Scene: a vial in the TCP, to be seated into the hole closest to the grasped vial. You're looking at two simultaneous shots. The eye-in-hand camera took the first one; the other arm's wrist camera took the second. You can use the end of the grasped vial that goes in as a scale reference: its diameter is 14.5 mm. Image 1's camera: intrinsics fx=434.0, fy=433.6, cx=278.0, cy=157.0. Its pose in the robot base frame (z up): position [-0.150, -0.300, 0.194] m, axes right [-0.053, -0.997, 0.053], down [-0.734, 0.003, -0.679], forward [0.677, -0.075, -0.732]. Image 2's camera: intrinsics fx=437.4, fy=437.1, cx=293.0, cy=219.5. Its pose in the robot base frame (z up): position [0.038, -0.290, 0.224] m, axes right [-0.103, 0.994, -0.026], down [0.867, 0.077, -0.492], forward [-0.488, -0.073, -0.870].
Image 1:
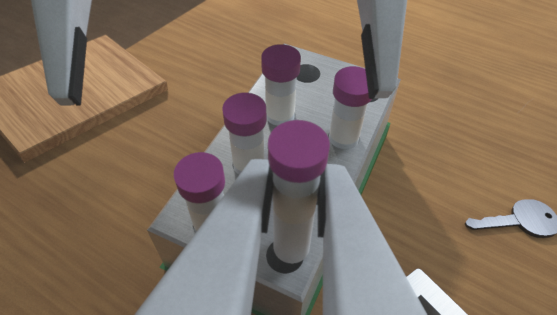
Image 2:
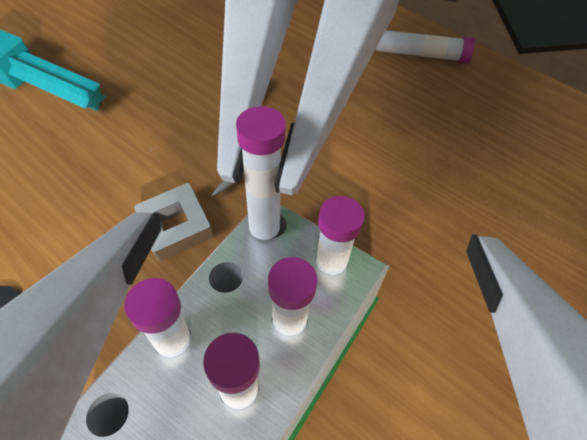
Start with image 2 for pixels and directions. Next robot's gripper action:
Move the vial 3.2 mm to the right and 2.4 mm further from the camera. Then push it straight in.
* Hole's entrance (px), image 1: [285, 255]
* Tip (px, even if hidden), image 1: [291, 247]
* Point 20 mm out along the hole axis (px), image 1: [286, 232]
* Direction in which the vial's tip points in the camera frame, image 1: [-0.01, 0.61, 0.80]
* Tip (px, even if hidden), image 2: [264, 228]
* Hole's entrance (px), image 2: [271, 224]
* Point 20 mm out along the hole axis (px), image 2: [270, 199]
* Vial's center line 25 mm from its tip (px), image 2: [263, 195]
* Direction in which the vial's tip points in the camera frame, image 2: [-0.03, 0.57, 0.82]
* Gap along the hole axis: 1.0 mm
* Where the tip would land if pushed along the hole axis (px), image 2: [264, 229]
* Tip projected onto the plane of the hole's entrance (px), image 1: [291, 248]
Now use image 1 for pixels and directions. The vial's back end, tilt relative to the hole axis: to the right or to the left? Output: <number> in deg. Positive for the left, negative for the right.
0
